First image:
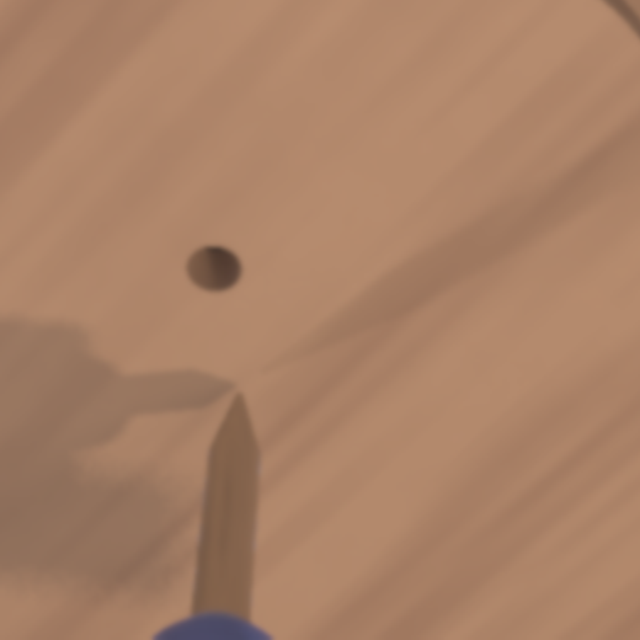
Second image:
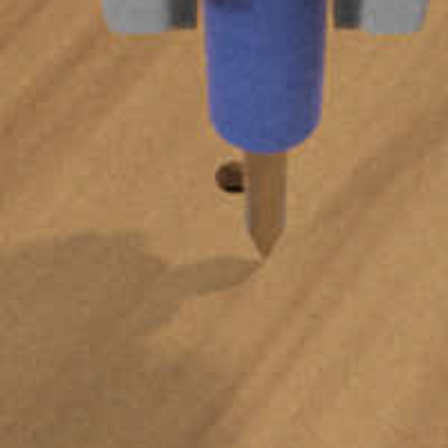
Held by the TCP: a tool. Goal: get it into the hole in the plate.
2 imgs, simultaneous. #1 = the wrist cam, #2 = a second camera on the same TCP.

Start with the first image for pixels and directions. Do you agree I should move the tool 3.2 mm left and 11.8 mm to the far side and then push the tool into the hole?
Not yet. That move goes the wrong way. Shift the tool 3.2 mm left and 11.8 mm to the near side. Then guide it straight in.
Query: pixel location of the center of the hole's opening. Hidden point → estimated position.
x=214, y=268
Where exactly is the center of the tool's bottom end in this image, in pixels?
x=239, y=395
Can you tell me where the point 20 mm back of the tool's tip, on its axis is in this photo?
x=221, y=605
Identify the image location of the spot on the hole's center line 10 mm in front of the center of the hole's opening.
x=203, y=357
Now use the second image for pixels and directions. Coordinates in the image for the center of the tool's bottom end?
x=265, y=257
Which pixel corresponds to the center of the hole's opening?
x=234, y=177
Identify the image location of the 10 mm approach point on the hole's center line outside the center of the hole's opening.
x=233, y=121
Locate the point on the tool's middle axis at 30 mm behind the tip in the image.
x=265, y=74
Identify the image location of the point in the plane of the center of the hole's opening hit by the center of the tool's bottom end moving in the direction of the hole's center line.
x=265, y=262
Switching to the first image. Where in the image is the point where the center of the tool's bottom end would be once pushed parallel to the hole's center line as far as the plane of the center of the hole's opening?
x=240, y=384
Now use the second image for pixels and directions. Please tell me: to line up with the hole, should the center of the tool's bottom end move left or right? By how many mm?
Left, 3.2 mm
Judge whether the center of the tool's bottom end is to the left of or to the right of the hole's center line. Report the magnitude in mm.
Right, 3.2 mm
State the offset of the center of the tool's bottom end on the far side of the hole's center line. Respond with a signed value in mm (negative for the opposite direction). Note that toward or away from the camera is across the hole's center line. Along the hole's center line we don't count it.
-11.8
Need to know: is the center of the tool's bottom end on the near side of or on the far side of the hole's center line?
Near side
